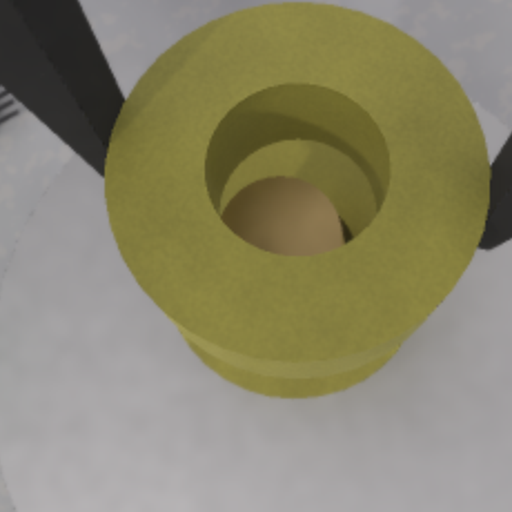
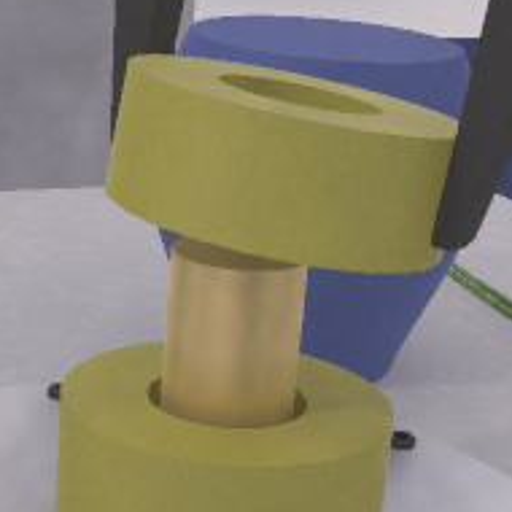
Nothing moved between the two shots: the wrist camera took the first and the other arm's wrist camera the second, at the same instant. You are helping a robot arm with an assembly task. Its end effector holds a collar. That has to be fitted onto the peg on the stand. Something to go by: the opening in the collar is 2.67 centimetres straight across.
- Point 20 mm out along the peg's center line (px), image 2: (251, 128)

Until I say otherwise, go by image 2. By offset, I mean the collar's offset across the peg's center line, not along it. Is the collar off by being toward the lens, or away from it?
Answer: Away from the lens, 2.1 mm.

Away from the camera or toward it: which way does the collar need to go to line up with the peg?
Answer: toward
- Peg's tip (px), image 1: (278, 237)
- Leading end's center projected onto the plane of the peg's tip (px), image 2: (269, 249)
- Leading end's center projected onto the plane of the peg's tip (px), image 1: (300, 217)
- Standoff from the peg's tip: 4.8 mm
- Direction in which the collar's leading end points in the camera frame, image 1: [0.00, 0.35, 0.94]
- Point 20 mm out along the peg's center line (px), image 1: (261, 211)
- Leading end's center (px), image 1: (297, 211)
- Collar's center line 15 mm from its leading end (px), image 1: (297, 180)
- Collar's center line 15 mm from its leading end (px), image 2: (292, 130)

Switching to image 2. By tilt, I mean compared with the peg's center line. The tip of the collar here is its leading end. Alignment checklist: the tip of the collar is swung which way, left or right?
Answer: left

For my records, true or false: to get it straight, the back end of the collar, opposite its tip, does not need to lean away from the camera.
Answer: True

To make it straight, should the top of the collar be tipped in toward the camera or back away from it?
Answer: It should be tipped 3.4 degrees in toward the camera.
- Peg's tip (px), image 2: (240, 250)
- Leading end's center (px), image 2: (272, 221)

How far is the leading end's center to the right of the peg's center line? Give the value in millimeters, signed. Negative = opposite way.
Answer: 4.7

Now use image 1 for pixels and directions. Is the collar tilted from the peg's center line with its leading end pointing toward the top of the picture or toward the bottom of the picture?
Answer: Down

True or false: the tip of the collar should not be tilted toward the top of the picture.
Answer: False
